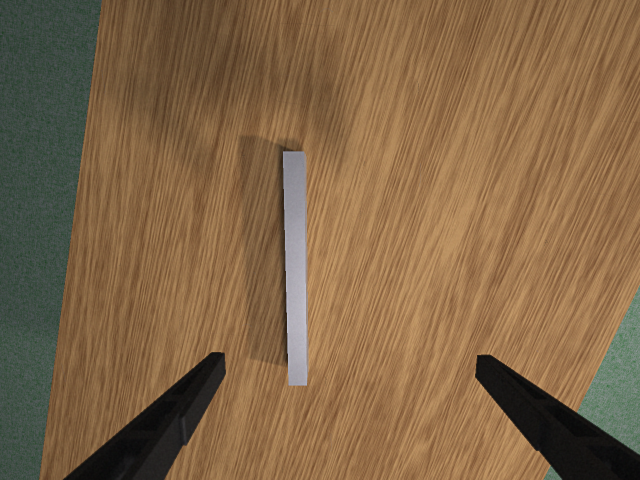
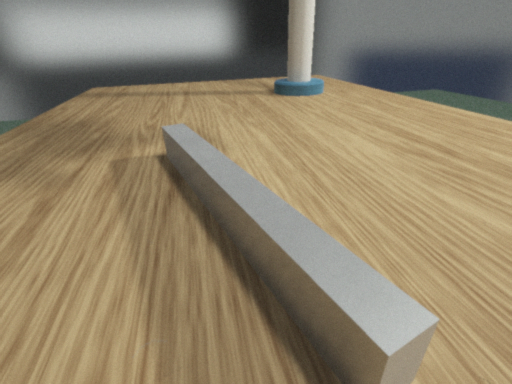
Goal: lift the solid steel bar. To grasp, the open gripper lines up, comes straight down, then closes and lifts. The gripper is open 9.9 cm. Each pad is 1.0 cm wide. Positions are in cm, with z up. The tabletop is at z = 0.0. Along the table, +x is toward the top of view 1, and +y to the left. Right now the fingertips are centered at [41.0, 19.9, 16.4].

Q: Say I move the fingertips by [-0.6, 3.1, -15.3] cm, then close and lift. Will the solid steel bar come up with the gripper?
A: Yes.

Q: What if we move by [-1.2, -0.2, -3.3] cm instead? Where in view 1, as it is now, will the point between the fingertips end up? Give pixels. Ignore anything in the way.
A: [346, 347]

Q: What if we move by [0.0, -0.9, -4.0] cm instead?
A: [359, 319]
